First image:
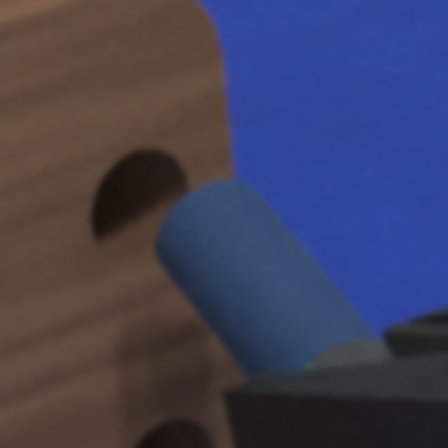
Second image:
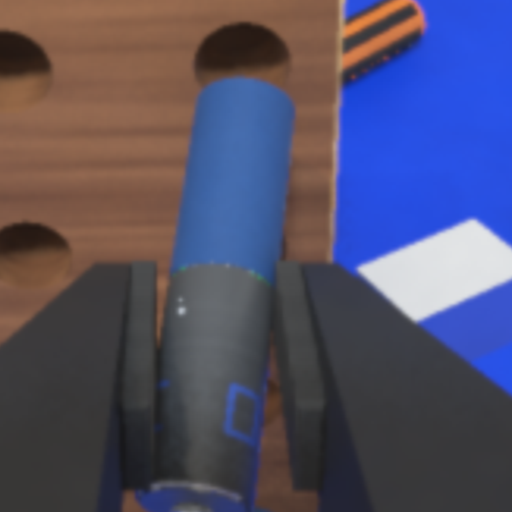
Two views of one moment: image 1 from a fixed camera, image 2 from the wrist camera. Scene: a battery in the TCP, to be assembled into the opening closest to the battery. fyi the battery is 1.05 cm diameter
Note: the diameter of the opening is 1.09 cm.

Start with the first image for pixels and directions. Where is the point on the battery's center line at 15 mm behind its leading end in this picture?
(292, 333)

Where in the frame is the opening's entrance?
(140, 207)

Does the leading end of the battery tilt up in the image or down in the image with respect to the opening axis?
Up

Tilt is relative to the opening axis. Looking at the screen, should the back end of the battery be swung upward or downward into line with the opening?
upward

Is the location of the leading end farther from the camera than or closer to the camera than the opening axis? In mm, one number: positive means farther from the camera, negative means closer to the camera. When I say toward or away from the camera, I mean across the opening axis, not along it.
-0.5

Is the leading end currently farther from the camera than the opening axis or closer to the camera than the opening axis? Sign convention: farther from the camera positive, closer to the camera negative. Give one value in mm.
-0.5

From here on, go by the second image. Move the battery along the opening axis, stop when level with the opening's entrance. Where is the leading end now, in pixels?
(242, 58)

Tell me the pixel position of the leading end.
(245, 105)

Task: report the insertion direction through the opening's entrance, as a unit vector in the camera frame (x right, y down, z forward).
[0.00, -0.60, 0.80]

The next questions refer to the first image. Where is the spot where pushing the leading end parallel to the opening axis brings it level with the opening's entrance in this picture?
(139, 198)

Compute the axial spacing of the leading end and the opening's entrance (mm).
9.8 mm

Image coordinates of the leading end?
(206, 225)

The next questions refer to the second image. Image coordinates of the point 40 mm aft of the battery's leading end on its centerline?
(199, 465)

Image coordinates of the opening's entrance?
(242, 65)

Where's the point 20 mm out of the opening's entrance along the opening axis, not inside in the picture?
(249, 168)

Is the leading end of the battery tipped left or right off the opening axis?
Right
